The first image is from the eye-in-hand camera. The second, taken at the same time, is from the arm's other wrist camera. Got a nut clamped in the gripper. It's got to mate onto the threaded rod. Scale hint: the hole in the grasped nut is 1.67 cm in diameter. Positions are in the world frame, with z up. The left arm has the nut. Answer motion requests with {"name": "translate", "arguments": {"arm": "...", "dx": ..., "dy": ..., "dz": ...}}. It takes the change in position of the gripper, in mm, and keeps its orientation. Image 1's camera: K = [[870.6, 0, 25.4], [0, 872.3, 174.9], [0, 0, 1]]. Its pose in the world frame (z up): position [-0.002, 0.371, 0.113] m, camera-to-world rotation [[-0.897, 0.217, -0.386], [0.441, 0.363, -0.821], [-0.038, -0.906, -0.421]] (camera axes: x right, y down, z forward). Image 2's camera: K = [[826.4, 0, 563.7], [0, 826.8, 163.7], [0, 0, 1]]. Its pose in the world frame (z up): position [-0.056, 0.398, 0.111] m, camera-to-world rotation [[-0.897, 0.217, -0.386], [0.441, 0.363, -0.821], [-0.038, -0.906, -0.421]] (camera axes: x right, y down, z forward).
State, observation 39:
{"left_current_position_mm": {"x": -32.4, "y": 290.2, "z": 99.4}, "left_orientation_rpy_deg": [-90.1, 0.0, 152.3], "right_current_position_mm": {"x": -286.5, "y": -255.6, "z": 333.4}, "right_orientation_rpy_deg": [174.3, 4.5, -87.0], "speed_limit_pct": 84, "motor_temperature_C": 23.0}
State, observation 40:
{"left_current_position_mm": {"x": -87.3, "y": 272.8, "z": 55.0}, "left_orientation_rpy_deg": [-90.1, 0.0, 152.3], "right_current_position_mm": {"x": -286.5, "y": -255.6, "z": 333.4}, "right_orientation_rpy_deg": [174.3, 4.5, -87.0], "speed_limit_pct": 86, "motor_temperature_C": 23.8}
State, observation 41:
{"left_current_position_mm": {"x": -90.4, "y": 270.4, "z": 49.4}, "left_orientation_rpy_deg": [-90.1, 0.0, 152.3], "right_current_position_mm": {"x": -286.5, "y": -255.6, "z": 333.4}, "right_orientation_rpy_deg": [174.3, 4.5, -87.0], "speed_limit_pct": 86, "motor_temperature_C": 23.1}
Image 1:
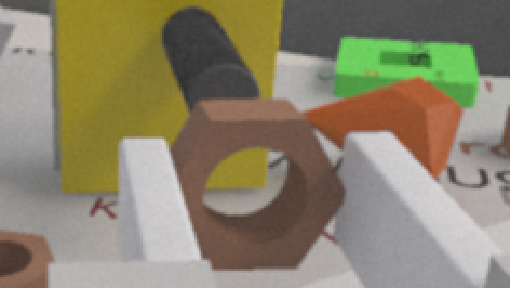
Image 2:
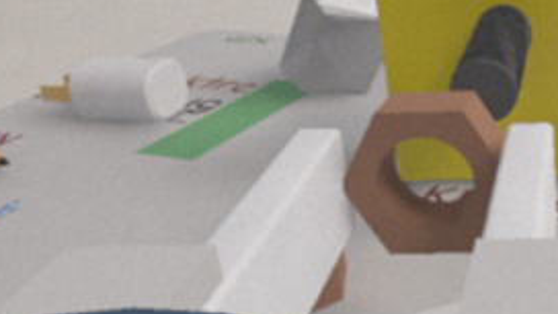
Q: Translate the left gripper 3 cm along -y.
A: {"name": "translate", "arguments": {"arm": "left", "dx": 0.0, "dy": -30.0, "dz": 0.0}}
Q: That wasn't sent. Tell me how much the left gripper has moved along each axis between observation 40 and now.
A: {"x": -3.1, "y": -2.4, "z": -5.6}
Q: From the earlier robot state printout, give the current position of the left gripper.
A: {"x": -90.4, "y": 270.4, "z": 49.4}
